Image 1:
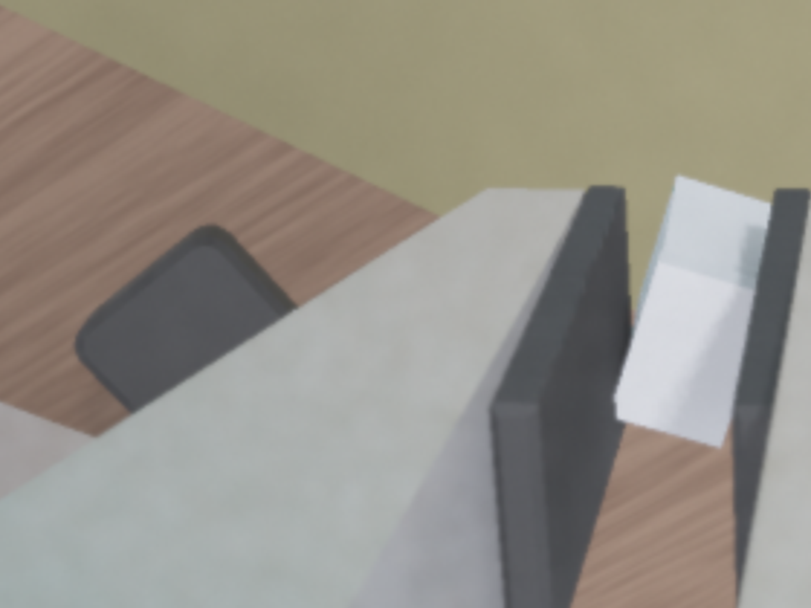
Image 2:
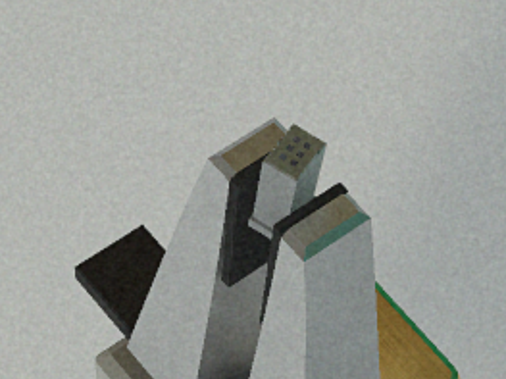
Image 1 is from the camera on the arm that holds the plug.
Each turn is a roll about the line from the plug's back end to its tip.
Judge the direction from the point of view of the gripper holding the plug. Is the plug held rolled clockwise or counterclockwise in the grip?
clockwise

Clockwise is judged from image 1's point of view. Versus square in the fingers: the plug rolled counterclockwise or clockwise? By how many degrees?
18.3° clockwise

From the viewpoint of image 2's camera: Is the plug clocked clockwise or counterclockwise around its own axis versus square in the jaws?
counterclockwise

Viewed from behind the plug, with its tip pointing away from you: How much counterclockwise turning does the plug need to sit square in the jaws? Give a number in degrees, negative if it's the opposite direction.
18.3
